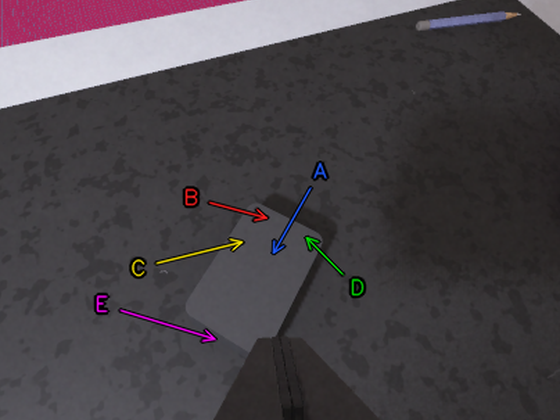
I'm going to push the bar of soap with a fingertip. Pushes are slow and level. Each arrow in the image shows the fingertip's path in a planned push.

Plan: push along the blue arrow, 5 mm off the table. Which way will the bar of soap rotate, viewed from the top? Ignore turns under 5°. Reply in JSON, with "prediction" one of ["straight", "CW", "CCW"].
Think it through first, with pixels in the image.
The push goes from [310, 187] to [273, 252].
In the image, it goes mostly down.
The center of mass is at [256, 278].
The push's line passes through the center of mass.
Pushing down, through the center of mass, slides it with almost no turn.
Answer: {"prediction": "straight"}
